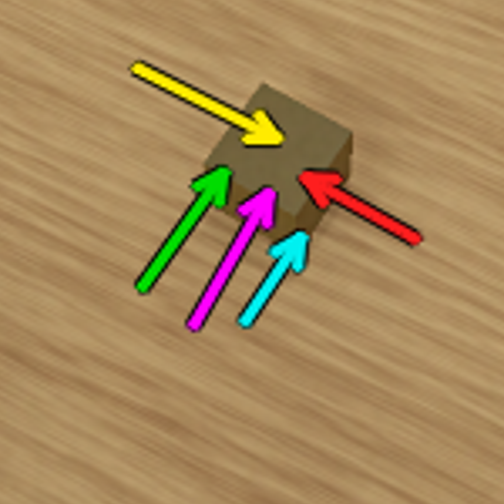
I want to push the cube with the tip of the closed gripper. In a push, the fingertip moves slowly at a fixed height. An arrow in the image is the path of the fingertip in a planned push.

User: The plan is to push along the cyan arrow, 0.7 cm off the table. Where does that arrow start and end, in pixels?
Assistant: From (244, 321) to (301, 237)

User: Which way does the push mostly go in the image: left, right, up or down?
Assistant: up

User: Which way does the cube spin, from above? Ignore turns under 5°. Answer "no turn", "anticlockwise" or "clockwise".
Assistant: anticlockwise
